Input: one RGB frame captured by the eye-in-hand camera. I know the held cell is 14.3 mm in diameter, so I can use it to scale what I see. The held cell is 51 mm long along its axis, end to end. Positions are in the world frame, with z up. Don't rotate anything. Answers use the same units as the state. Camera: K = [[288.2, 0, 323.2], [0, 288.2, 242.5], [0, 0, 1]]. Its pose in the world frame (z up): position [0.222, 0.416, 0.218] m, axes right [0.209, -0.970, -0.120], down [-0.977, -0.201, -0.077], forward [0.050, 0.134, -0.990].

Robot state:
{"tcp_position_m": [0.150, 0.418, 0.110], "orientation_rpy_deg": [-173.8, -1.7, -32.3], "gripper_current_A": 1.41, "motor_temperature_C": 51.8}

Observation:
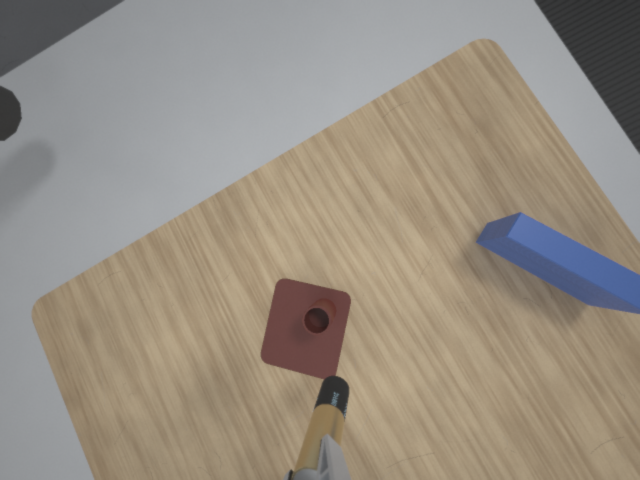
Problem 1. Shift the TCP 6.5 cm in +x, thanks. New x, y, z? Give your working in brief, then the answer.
Now at [0.150, 0.418, 0.110]
Move by [0.065, 0.000, 0.000]
x: 0.150 + 0.065 = 0.215
y: 0.418 + 0.000 = 0.418
z: 0.110 + 0.000 = 0.110
=> [0.215, 0.418, 0.110]
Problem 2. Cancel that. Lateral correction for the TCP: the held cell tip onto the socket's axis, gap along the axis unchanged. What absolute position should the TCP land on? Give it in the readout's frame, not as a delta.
[0.174, 0.437, 0.110]
